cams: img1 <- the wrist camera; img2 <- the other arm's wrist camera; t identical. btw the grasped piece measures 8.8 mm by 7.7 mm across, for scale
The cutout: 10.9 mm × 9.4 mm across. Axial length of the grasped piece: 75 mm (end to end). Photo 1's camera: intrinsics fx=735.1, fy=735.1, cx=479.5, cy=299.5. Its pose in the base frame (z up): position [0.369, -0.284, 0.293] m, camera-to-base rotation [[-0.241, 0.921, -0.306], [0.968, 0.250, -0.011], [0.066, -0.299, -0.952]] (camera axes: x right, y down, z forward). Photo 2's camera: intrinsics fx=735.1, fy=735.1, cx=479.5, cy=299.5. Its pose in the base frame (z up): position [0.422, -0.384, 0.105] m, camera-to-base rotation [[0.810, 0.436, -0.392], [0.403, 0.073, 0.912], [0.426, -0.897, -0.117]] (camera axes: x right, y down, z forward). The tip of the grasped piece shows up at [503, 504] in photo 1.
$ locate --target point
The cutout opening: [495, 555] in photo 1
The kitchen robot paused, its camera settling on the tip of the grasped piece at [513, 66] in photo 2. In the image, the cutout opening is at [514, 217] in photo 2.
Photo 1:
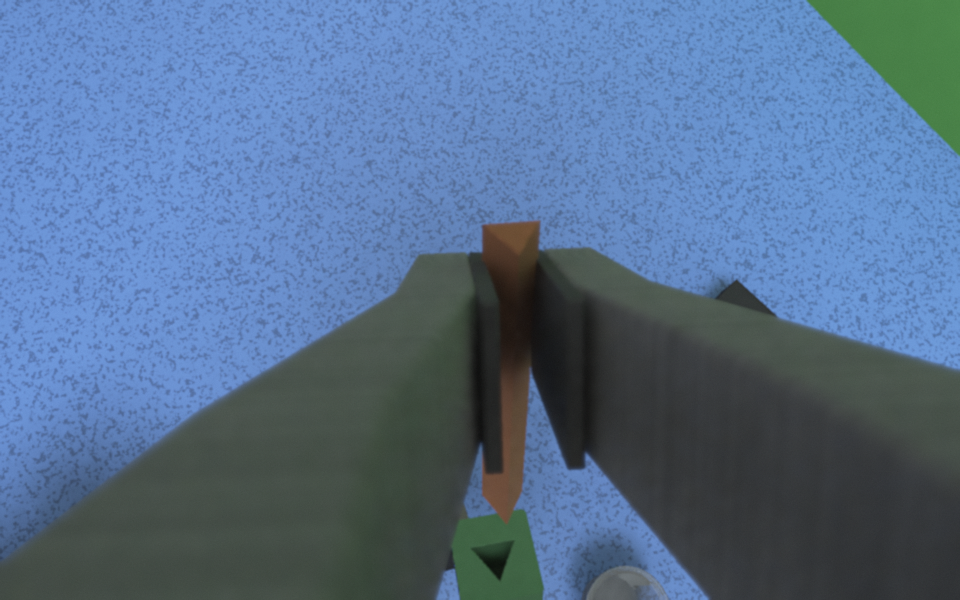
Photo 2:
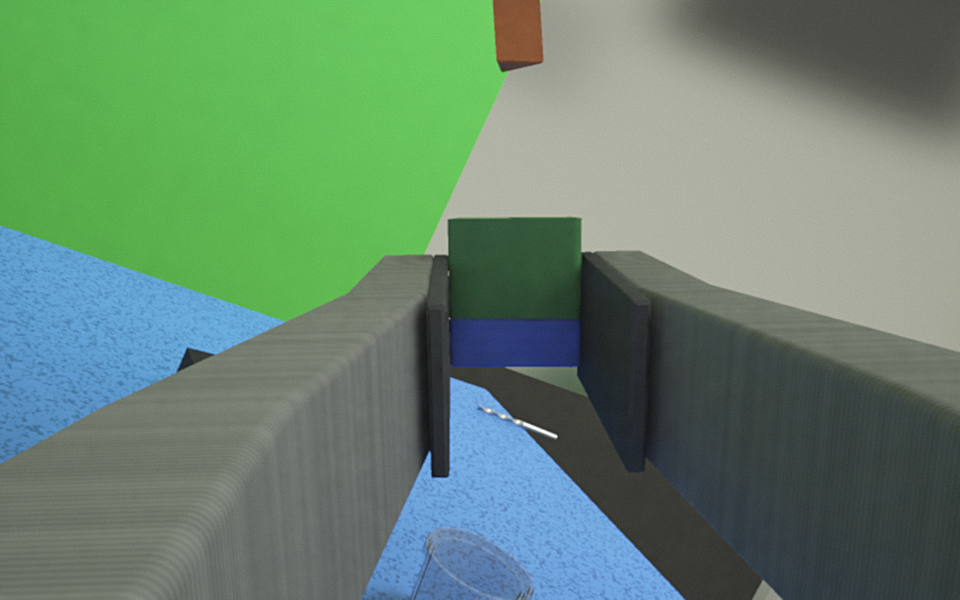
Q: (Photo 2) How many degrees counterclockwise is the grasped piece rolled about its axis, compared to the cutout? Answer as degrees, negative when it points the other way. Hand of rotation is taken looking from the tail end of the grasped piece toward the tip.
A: -4
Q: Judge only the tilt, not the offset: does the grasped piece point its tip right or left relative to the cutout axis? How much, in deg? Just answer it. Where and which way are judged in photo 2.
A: 3 degrees right
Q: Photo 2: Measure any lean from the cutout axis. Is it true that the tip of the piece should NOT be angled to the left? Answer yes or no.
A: no
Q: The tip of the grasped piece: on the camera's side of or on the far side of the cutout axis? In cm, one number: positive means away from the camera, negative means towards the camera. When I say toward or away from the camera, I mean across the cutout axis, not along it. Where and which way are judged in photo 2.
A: 0.23
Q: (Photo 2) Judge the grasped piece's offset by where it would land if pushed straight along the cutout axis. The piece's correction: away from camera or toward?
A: Toward the camera.
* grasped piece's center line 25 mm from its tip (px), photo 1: [506, 434]
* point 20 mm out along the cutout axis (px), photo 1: [493, 517]
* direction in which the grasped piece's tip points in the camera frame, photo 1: [0.00, 0.72, 0.69]
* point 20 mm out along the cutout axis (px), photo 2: [513, 97]
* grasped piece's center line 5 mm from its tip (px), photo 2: [511, 36]
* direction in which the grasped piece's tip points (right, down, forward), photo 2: [0.07, 0.99, 0.08]
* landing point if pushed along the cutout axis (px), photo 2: [514, 217]
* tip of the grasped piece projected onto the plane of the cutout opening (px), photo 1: [504, 554]
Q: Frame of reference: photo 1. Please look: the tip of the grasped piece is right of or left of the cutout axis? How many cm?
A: 0.22 cm right
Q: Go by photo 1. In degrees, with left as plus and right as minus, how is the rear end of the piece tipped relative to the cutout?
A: -2°
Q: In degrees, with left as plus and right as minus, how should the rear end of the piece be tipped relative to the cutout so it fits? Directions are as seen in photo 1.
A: +2°
